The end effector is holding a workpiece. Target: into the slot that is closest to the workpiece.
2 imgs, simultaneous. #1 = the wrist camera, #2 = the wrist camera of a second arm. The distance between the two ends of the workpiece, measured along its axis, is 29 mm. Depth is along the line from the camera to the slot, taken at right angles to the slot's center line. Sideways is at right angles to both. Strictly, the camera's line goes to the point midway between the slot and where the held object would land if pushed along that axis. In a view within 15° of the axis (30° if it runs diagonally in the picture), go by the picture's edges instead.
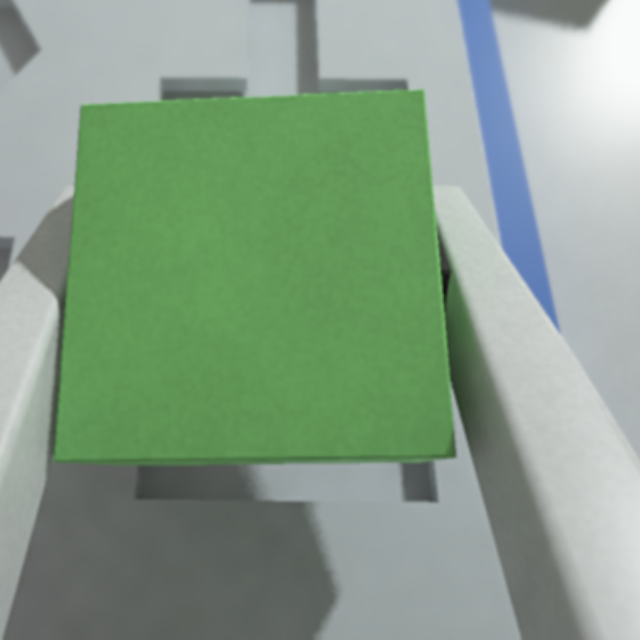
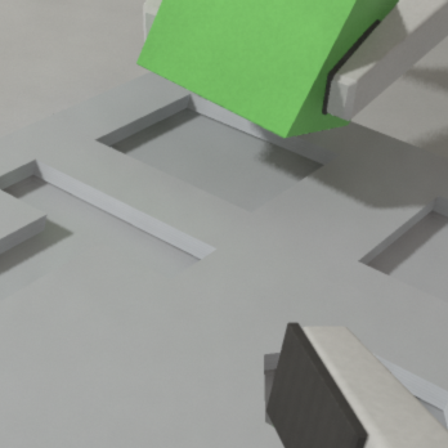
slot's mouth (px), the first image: (285, 356)
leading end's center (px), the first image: (269, 318)
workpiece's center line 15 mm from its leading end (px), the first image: (261, 294)
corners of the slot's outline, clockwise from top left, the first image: (159, 236), (410, 238), (438, 502), (134, 499)
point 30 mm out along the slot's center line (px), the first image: (292, 261)
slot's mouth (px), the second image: (218, 147)
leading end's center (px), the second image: (243, 95)
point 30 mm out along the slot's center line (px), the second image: (254, 21)
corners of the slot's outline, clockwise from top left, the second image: (94, 140), (190, 93), (340, 154), (251, 212)
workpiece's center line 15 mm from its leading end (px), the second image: (275, 30)
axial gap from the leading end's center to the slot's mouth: 14 mm
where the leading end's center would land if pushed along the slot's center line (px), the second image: (227, 151)
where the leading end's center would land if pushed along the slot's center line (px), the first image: (268, 356)
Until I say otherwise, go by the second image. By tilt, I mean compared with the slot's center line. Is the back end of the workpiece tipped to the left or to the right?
right
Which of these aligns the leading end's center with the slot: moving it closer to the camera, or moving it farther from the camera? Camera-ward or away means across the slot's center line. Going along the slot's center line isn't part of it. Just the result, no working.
farther
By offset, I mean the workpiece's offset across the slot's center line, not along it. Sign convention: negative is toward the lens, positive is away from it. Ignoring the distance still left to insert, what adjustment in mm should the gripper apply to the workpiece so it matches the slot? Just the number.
1
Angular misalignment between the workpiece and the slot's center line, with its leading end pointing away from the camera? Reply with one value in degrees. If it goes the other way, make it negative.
-10.5
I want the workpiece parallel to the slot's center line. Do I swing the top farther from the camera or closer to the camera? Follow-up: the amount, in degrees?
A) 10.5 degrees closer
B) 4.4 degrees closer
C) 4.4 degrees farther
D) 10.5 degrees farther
A
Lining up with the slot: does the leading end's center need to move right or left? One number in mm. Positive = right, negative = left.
-2
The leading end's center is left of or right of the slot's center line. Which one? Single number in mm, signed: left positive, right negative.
-2
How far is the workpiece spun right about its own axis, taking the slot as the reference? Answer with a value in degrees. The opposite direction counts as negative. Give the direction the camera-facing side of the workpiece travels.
0.6
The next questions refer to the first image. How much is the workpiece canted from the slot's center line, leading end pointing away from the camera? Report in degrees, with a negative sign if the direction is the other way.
13.5
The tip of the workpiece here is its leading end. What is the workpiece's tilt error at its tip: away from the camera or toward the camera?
The tip is off by 13.5° away from the camera.
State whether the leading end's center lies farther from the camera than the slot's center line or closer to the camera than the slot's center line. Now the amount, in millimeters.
0 mm
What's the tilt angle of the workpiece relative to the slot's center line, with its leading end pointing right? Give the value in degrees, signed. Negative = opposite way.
3.7
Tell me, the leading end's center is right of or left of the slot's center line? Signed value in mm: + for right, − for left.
-2
